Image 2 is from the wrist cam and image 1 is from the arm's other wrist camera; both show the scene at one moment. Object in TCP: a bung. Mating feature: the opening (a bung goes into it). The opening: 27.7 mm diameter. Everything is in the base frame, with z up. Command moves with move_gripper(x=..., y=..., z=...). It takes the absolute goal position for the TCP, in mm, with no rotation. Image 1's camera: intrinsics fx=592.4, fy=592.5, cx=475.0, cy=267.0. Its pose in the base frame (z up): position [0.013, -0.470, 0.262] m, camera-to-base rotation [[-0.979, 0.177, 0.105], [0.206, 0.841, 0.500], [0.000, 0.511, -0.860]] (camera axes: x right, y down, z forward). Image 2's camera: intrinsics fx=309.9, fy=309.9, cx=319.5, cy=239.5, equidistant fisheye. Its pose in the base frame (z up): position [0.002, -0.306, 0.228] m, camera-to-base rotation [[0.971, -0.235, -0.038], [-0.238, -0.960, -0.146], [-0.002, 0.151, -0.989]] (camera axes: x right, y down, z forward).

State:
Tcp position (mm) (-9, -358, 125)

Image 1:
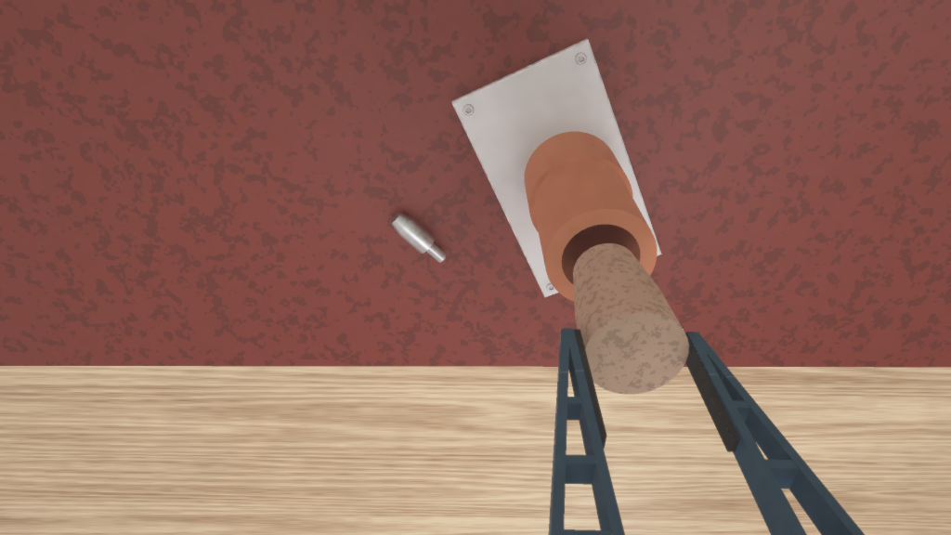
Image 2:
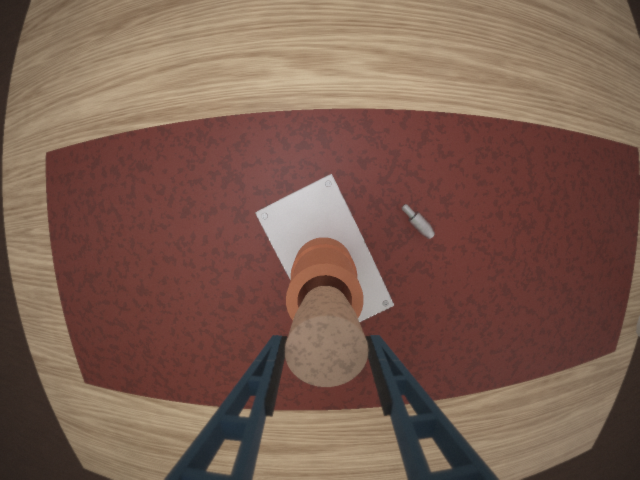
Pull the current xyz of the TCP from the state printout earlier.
(-9, -358, 125)

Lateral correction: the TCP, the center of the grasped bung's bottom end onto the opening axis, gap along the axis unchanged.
move_gripper(x=-9, y=-358, z=125)
